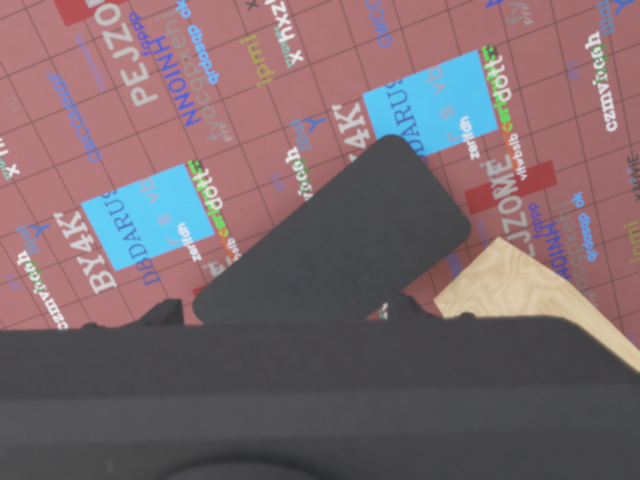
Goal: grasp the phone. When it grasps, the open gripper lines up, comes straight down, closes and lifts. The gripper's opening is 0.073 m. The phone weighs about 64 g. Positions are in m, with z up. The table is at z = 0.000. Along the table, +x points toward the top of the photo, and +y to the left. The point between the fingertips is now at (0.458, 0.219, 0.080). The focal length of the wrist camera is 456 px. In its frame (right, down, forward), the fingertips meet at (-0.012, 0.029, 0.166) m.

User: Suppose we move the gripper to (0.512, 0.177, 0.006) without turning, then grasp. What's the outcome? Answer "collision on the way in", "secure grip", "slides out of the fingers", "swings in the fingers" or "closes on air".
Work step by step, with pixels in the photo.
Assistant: Open fingertips: (304, 157) and (453, 152)
Their height above the table: 0.006 m
Way in: clear.
The fingers overlap it by 0.002 m from their tips.
They meet a corner or a slope.
That's too steep for friction to hold.
Answer: slides out of the fingers

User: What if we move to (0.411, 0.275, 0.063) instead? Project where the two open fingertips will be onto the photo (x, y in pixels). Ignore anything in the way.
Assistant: (72, 409) and (244, 404)

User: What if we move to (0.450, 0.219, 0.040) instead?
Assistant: (211, 302) and (372, 297)

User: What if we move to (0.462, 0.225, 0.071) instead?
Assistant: (174, 304) and (366, 299)
